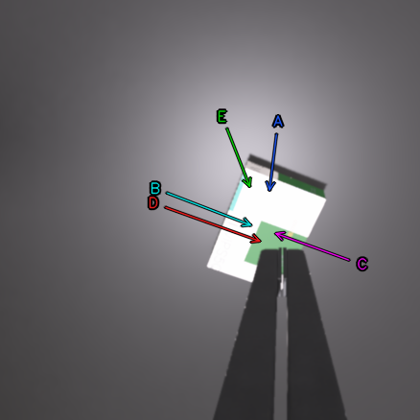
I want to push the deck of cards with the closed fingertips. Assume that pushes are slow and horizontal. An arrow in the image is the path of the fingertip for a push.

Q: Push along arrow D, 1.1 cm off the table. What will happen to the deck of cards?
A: It slides, and turns counterclockwise by about 20° (seen from above).
